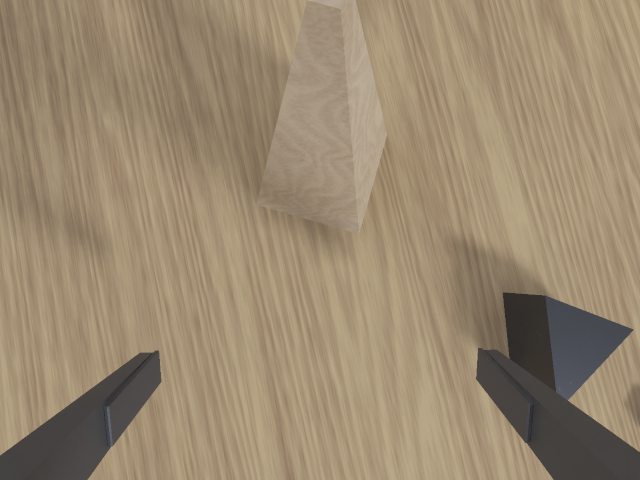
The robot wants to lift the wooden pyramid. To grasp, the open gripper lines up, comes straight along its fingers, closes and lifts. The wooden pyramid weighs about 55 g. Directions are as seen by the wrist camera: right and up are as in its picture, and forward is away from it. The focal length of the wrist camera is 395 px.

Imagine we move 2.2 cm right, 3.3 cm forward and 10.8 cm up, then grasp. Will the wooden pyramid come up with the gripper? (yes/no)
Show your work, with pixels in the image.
Open fingertips: [252, 54] and [499, 53]
Their height above the table: 2.9 cm
Way in: clear.
Between the pads: nothing. They close 0.6 cm to the side of it.
Answer: no
